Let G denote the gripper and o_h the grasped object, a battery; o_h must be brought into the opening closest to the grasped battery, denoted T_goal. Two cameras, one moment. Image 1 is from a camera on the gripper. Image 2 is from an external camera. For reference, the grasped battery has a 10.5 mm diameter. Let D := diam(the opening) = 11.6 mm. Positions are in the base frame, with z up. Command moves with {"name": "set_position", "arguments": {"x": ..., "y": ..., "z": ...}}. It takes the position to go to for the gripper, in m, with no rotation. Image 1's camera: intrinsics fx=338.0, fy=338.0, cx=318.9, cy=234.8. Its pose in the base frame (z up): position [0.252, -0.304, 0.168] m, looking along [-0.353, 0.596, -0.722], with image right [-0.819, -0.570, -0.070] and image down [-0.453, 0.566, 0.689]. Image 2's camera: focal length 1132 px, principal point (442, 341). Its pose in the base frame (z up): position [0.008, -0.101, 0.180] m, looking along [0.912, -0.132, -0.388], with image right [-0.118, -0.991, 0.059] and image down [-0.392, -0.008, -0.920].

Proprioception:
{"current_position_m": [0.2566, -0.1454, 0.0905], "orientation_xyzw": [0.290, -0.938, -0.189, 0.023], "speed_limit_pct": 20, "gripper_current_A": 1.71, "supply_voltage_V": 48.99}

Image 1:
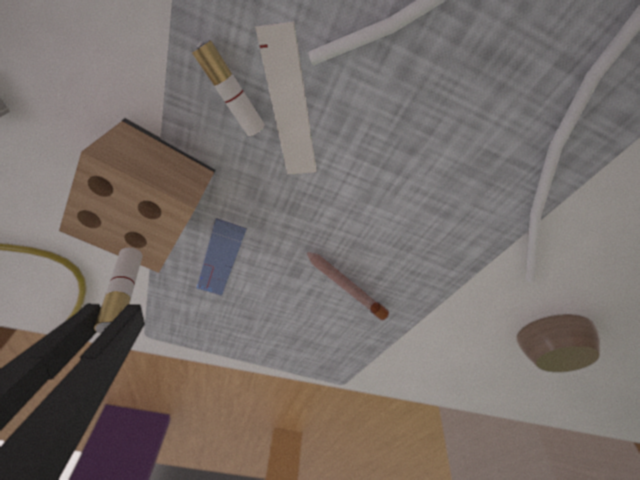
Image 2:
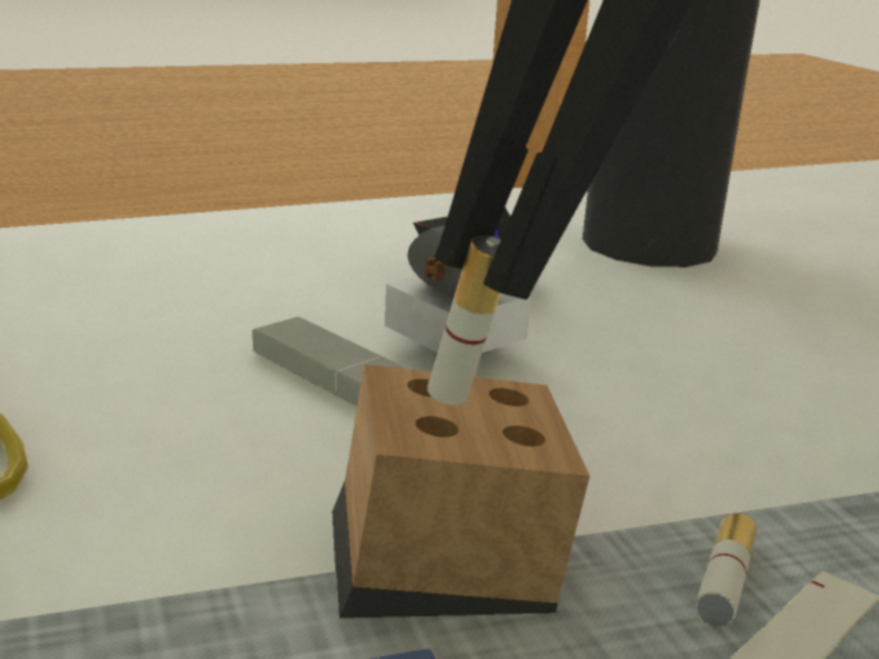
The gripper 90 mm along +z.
{"name": "set_position", "arguments": {"x": 0.2566, "y": -0.1454, "z": 0.1805}}
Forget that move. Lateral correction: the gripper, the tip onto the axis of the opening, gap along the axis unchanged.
{"name": "set_position", "arguments": {"x": 0.2588, "y": -0.1450, "z": 0.0906}}
